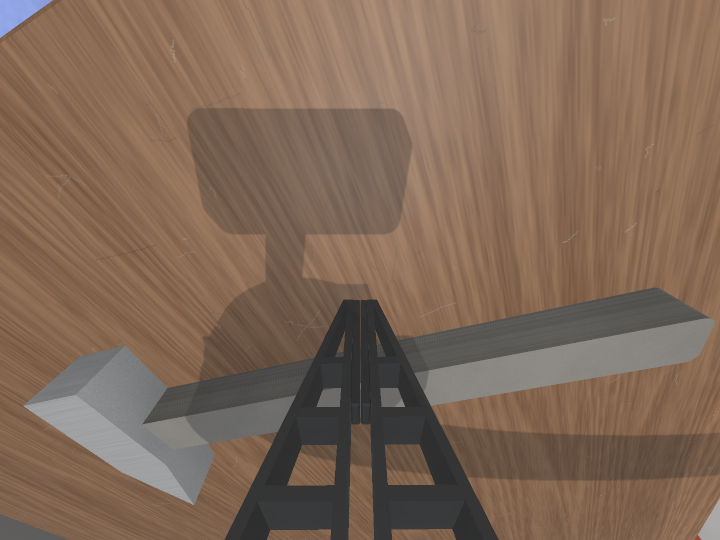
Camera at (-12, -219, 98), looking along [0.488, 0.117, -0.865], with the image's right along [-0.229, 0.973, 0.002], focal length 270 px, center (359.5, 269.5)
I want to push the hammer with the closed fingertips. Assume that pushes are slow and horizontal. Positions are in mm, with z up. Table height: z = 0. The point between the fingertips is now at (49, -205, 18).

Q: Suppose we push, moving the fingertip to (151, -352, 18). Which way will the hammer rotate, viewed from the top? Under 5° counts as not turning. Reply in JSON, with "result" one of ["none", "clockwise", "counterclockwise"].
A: {"result": "counterclockwise"}
